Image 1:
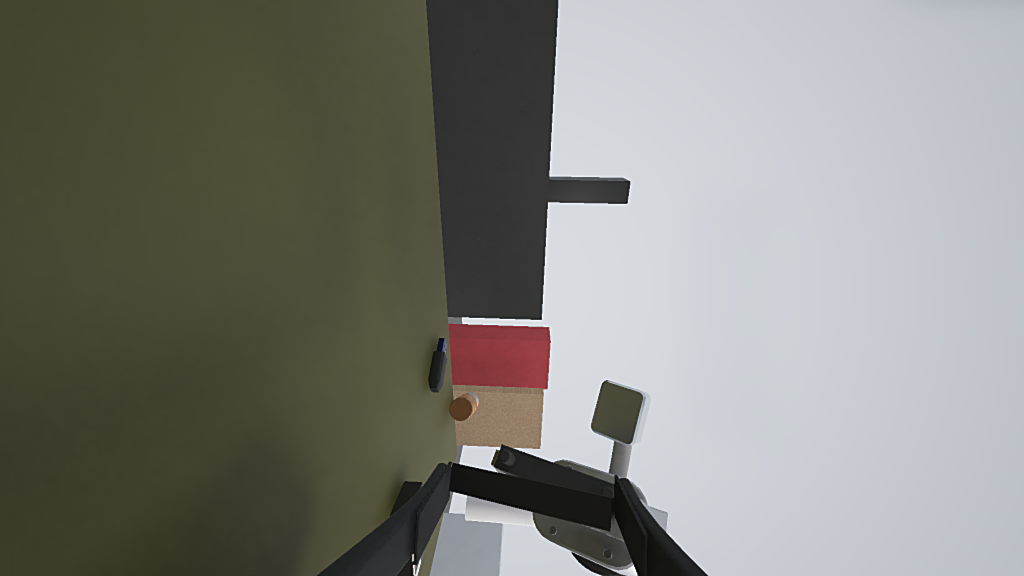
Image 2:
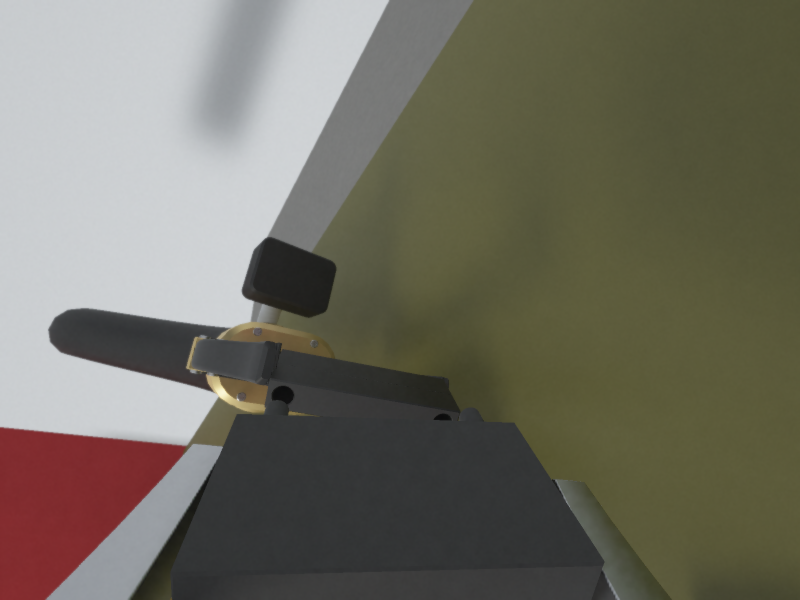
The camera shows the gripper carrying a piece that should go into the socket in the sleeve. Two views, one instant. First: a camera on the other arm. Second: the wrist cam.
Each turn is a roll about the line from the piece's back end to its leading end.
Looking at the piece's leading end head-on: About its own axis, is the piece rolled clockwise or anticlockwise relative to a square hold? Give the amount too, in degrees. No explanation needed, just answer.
0 degrees

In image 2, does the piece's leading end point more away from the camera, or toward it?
away
